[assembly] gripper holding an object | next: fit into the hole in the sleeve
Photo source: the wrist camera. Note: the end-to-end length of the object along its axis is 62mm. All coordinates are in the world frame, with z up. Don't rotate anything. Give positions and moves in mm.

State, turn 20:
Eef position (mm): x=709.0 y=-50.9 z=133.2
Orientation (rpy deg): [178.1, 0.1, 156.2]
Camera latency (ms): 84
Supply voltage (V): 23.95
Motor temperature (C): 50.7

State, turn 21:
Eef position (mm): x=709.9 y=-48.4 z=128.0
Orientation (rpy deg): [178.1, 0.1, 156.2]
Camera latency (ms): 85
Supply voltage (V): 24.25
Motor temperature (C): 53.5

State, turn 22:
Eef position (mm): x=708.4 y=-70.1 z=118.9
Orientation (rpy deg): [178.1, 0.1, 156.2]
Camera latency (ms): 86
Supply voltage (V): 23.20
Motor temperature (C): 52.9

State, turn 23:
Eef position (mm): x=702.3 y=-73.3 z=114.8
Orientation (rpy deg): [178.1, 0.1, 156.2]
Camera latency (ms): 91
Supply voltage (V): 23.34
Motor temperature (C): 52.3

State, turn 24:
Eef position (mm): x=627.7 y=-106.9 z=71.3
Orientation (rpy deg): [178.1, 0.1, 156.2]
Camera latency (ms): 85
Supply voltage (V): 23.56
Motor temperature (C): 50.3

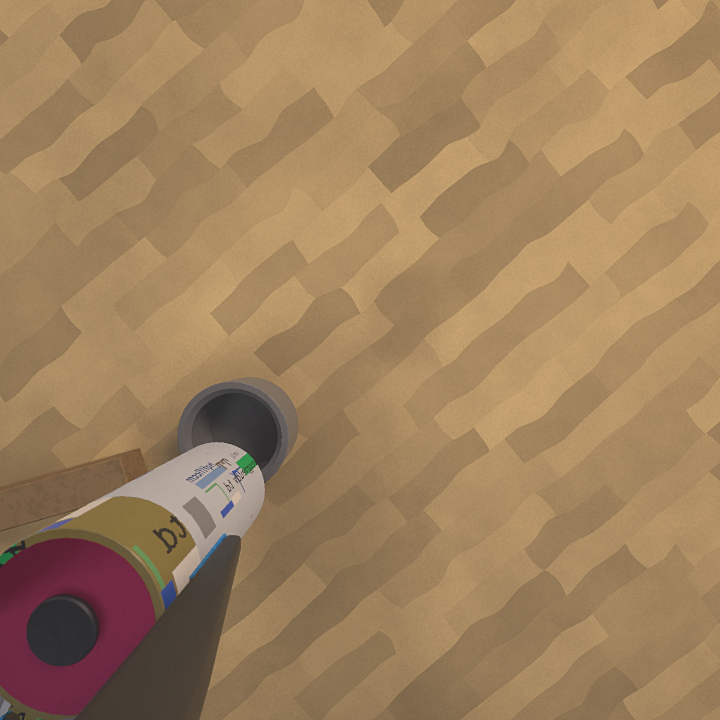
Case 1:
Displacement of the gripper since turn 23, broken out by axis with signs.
x=-74.6 y=-33.6 z=-43.5

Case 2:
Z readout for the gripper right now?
71.3 mm

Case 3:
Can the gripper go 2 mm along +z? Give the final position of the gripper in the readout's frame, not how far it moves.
x=627.7 y=-106.9 z=73.3
